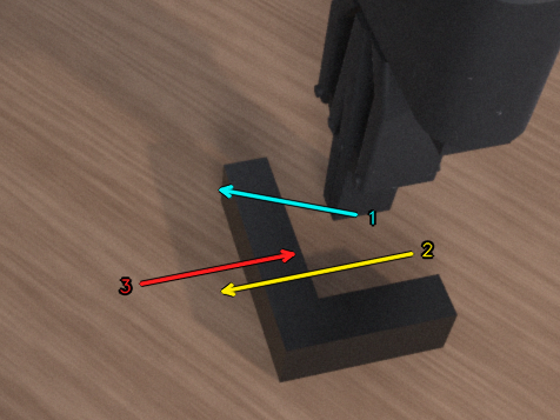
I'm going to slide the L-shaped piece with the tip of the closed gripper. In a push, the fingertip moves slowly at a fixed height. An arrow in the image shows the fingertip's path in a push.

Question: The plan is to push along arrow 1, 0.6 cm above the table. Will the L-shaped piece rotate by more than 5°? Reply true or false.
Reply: true
